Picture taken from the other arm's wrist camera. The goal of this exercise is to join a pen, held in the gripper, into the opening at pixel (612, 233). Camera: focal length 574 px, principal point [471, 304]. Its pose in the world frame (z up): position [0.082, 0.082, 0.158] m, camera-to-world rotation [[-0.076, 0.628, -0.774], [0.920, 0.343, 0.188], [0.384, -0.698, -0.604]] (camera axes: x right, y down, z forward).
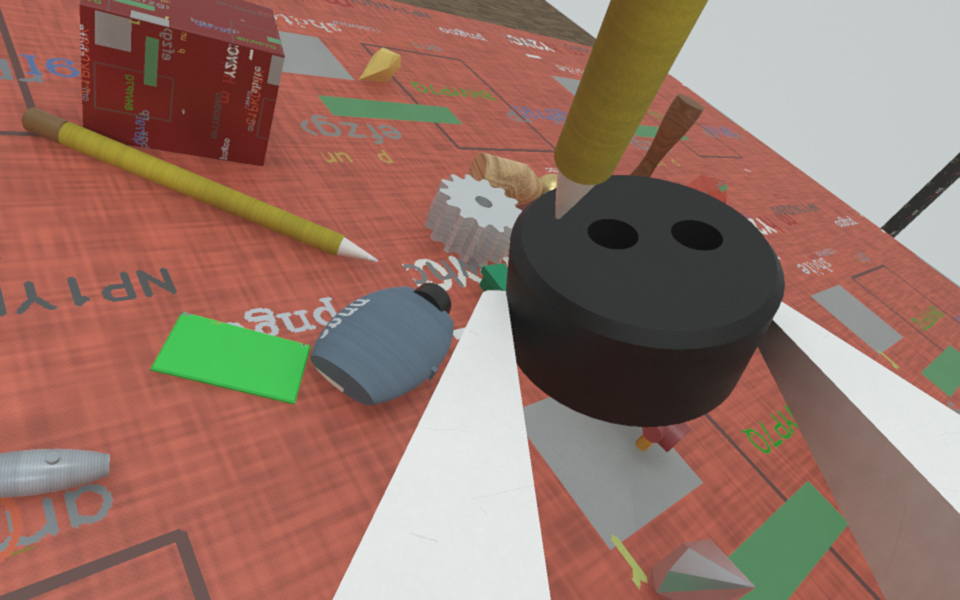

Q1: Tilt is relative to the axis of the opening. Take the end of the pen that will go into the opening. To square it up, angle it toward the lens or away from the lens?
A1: Toward the lens
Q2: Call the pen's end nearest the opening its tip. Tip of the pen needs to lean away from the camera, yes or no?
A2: No
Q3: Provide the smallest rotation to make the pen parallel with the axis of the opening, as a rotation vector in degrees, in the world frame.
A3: [7, -21, -9]
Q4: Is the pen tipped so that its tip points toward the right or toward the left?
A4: Its tip points toward the left.
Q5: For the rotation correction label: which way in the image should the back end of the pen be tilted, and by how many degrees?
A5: Left, 10°
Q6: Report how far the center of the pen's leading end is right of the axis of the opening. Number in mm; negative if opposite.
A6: -11
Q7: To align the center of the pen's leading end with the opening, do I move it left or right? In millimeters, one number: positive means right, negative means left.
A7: 11
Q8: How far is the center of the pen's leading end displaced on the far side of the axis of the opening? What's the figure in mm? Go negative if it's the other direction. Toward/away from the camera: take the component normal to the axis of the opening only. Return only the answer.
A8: -9
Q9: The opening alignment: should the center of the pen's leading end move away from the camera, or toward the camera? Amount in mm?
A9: away, 9 mm
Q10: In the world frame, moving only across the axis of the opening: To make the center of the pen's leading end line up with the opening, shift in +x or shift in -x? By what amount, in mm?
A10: -x, 7 mm
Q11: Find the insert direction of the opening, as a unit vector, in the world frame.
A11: [-0.08, 0.36, -0.93]
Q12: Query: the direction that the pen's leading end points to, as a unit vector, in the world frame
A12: [-0.46, 0.21, -0.86]
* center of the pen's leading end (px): [557, 216]
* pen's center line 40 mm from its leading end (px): [640, 36]
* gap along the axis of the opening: 8 mm
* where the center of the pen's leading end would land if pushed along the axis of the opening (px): [552, 252]
